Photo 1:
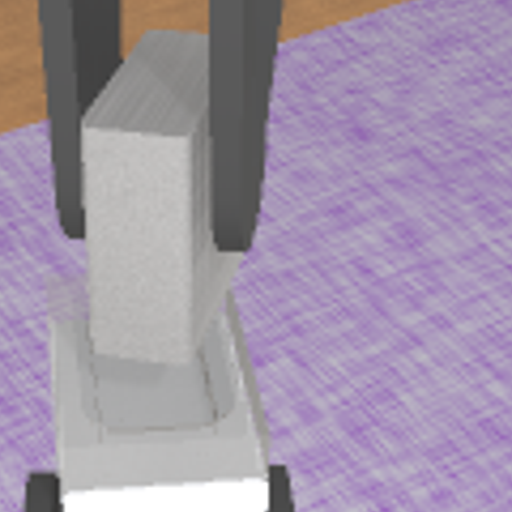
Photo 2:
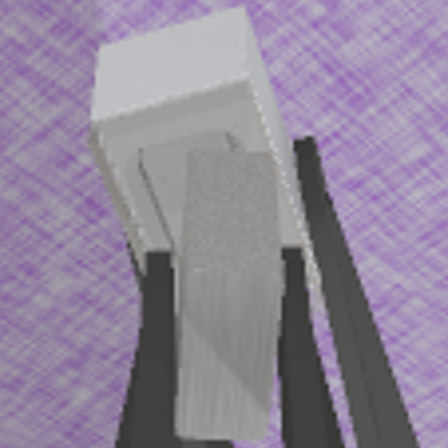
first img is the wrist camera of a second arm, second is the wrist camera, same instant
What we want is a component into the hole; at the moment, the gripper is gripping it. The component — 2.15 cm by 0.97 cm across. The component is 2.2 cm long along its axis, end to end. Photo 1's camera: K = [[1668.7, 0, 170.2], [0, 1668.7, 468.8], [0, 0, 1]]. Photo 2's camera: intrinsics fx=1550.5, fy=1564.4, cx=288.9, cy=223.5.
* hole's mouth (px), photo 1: [149, 349]
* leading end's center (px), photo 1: [170, 300]
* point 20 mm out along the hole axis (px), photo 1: [145, 158]
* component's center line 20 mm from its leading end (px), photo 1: [167, 105]
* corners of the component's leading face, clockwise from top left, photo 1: [153, 240], [246, 252], [190, 367], [87, 353]
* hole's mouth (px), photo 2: [210, 232]
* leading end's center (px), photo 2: [224, 232]
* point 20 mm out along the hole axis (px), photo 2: [212, 339]
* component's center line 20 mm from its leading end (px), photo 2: [227, 344]
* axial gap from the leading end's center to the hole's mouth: 4.0 mm
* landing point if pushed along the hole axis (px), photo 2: [224, 212]
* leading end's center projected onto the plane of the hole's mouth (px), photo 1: [171, 336]
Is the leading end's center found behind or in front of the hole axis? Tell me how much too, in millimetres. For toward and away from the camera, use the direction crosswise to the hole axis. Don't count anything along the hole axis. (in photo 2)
in front, 2.7 mm
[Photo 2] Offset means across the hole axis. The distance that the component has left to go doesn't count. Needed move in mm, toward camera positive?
-2.7 mm
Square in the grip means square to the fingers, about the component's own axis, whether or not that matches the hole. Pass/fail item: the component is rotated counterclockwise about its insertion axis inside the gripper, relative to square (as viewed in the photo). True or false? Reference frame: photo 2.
False
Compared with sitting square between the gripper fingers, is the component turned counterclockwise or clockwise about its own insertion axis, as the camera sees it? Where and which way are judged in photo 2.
Clockwise
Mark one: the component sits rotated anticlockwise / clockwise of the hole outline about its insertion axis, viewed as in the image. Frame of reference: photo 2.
clockwise
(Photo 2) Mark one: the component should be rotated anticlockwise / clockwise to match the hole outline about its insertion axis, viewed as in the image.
anticlockwise
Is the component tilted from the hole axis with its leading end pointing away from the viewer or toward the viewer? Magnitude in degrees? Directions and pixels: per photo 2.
toward, 1°
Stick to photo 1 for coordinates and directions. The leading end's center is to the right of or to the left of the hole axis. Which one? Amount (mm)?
right, 2.1 mm
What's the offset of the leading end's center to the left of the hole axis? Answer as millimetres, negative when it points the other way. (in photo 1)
-2.1
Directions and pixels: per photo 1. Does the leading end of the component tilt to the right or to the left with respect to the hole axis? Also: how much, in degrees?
0°
